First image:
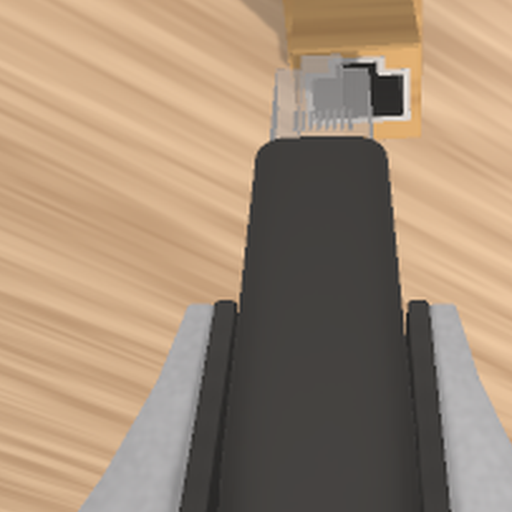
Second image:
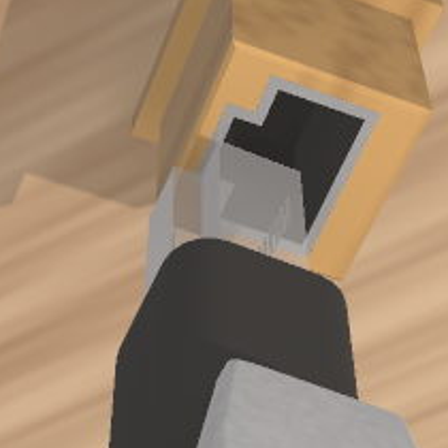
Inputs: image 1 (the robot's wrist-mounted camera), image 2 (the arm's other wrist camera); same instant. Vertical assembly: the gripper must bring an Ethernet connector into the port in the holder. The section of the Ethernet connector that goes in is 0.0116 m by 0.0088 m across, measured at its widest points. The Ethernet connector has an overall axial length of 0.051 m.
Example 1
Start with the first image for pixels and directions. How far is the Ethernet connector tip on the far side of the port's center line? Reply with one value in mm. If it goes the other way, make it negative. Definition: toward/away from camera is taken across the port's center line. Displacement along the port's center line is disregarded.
-3
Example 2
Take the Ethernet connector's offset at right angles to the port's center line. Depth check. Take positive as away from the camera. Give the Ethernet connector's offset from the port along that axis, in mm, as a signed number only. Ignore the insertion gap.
-3
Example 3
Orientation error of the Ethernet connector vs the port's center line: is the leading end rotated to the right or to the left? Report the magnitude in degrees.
0°
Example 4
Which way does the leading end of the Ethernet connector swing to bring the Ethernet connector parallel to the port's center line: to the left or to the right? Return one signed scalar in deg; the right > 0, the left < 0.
0
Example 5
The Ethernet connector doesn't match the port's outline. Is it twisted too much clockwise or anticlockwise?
clockwise
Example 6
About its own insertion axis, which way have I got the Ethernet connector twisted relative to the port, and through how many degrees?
Clockwise, through 3 degrees.
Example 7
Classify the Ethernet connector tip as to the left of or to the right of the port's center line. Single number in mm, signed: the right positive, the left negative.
-5
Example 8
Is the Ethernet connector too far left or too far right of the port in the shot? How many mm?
Left, 5 mm
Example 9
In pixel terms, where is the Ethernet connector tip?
(322, 88)
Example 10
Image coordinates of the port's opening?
(358, 97)
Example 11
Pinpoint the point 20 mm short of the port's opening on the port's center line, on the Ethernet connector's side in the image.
(364, 220)
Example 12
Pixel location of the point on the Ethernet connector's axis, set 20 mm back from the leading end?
(321, 214)
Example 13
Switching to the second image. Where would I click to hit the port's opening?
(290, 169)
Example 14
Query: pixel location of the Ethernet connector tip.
(228, 214)
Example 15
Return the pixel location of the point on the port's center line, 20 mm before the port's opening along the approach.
(302, 325)
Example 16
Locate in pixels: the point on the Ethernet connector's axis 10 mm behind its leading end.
(229, 290)
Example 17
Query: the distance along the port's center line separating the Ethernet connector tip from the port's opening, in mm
2 mm
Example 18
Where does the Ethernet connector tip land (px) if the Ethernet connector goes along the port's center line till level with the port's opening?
(228, 202)
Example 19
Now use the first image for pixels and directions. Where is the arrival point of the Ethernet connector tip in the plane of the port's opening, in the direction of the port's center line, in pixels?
(322, 79)
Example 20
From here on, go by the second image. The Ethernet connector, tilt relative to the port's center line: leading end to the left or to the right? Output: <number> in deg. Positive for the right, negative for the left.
0
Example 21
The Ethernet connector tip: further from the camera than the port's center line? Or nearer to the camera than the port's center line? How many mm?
Further, 3 mm
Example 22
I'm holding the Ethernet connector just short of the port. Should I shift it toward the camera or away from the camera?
I should shift it toward the camera.
